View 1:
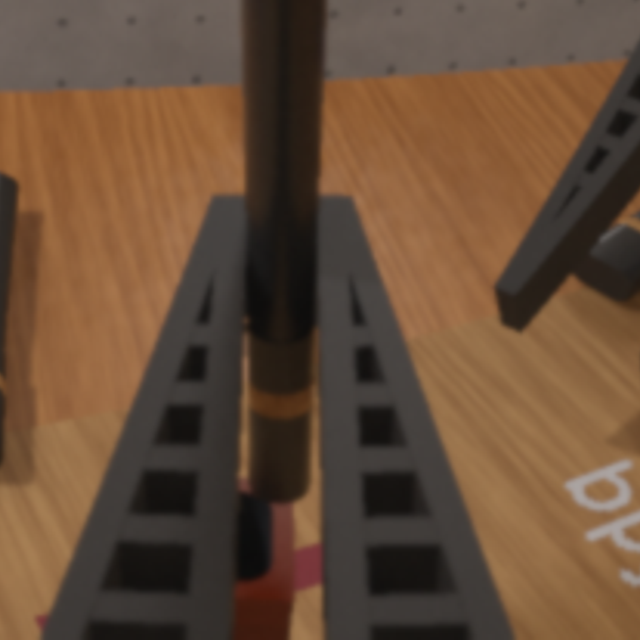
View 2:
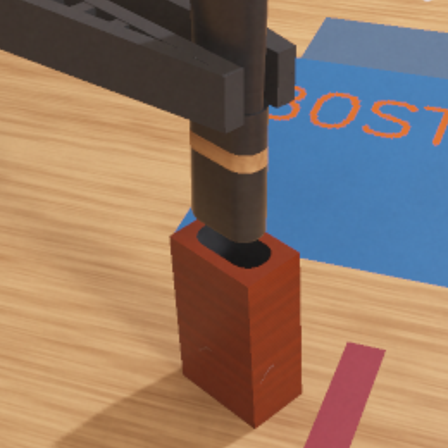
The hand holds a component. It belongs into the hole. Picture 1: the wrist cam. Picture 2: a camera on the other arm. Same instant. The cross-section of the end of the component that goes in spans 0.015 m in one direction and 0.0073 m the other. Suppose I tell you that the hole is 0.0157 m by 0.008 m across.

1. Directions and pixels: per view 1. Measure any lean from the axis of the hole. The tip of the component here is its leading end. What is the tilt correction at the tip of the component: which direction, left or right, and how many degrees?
Left, 4°
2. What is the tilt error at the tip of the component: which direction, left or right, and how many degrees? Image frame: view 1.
Right, 4°
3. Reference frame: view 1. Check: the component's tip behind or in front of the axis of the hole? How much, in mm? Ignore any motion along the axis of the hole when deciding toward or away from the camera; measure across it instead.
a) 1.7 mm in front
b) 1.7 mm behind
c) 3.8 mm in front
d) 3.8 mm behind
d
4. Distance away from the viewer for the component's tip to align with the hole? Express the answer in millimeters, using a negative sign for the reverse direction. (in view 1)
-3.8
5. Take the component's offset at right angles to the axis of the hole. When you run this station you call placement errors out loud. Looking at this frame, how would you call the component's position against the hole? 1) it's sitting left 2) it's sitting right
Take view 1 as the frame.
2
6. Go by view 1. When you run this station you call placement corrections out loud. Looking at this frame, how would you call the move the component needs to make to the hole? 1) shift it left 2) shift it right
1
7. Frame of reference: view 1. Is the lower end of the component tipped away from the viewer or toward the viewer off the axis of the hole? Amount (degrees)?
1° away
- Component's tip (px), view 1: (279, 462)
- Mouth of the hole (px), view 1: (239, 535)
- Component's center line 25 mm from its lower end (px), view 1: (281, 298)
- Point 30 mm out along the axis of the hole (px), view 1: (256, 346)
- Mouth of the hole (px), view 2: (233, 244)
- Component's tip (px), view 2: (228, 221)
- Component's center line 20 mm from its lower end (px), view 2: (228, 121)
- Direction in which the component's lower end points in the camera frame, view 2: [0.01, 0.84, 0.54]
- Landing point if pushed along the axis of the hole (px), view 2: (231, 263)
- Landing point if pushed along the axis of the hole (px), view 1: (274, 516)
